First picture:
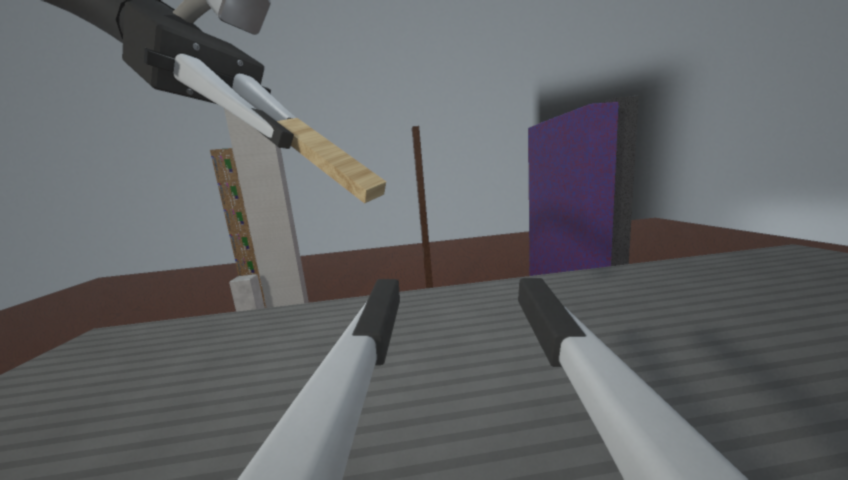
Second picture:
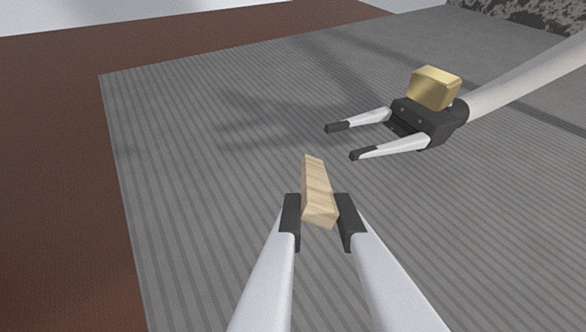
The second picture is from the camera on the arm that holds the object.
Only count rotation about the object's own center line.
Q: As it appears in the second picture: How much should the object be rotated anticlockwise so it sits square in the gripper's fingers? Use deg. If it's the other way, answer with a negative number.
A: 22

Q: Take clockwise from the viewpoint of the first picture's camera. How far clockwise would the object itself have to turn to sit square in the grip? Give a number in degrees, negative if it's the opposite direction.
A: 22

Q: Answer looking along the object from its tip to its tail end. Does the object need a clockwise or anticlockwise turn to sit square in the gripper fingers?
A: clockwise
